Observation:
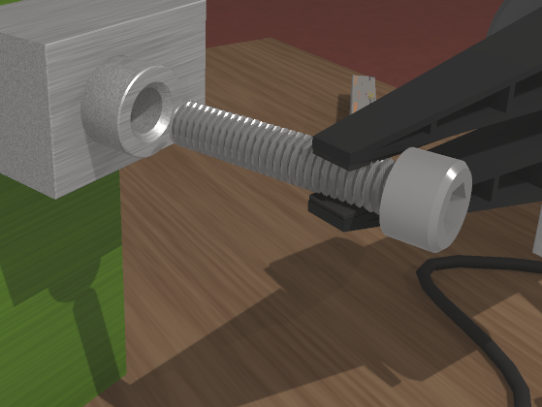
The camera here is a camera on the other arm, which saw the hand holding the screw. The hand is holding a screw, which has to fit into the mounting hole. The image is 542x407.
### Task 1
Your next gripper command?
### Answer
It's lined up and straight, so push it straight in.

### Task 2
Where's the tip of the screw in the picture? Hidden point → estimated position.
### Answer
(183, 122)

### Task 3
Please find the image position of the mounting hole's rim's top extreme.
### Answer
(159, 89)

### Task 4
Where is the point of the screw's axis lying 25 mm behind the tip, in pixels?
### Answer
(266, 149)

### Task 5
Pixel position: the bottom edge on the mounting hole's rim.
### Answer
(144, 135)

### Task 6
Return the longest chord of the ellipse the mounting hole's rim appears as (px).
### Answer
47

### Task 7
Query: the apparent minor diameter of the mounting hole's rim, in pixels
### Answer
30

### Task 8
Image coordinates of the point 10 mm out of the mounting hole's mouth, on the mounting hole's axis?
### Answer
(181, 121)

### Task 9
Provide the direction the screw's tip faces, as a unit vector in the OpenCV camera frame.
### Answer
[-0.73, -0.23, 0.64]

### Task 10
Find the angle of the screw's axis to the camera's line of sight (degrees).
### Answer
53.2

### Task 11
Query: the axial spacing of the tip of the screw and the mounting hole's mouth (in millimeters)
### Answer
10

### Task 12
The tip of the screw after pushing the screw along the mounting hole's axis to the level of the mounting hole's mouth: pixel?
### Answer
(152, 112)

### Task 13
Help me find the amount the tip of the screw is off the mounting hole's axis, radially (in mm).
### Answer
0
